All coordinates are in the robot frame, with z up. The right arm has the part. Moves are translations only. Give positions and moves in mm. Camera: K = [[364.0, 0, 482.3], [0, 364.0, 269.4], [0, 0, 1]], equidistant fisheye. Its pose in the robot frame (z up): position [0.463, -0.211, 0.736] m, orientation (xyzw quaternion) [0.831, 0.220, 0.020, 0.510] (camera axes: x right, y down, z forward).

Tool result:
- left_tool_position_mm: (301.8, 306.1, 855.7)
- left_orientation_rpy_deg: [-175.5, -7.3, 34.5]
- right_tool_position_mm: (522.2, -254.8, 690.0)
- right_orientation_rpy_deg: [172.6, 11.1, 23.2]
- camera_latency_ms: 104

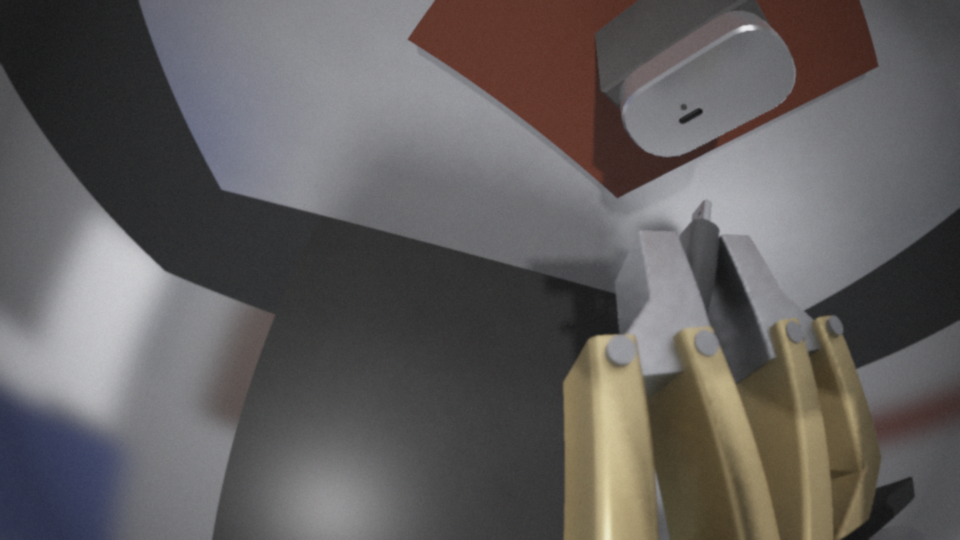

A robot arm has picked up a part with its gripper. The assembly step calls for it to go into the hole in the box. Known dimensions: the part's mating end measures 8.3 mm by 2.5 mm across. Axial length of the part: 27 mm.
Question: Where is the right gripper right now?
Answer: (522.2, -254.8, 690.0)

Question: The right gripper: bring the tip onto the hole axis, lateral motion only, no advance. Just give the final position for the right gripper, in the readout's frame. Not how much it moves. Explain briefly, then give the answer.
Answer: Now at (522.2, -254.8, 690.0)
Move by (-0.5, 4.9, 0.0)
x: 522.2 - 0.5 = 521.7
y: -254.8 + 4.9 = -249.9
z: 690.0 + 0.0 = 690.0
=> (521.7, -249.9, 690.0)

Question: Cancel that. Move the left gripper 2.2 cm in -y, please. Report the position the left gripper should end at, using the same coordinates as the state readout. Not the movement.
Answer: (301.8, 284.1, 855.7)

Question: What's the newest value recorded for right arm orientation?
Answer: [172.6, 11.1, 23.2]
